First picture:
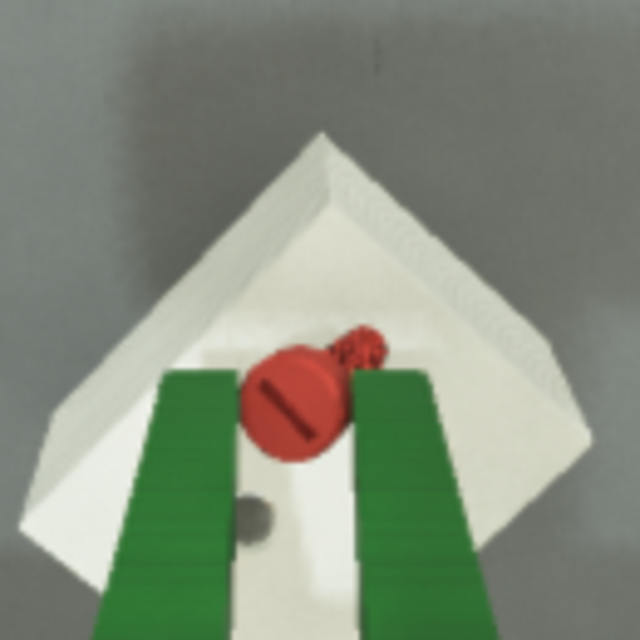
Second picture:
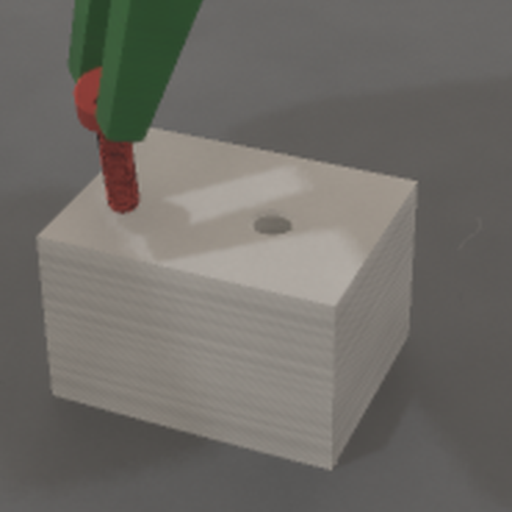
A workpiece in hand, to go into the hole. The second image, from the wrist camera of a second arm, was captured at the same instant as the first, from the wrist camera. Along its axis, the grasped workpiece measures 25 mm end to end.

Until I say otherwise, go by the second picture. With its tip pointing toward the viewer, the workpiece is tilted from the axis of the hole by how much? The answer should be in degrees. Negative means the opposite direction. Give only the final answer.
-20.3

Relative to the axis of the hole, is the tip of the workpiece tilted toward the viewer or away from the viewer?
Away

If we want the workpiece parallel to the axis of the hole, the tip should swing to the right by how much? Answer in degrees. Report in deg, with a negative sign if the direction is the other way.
-2.5

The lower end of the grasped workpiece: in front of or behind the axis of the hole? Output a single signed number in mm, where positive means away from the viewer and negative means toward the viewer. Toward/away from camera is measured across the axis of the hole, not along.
5
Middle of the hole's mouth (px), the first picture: [247, 523]
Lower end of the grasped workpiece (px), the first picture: [364, 349]
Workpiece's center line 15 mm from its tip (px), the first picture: [321, 383]
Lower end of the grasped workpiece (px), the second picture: [123, 201]
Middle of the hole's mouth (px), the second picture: [272, 221]
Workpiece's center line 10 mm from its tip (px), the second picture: [117, 158]
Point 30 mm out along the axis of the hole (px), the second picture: [273, 37]
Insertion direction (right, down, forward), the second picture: [-0.04, 0.87, 0.50]
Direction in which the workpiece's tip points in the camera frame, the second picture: [-0.04, 0.64, 0.77]
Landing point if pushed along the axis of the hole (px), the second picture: [124, 207]
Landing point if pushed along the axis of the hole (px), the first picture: [364, 346]
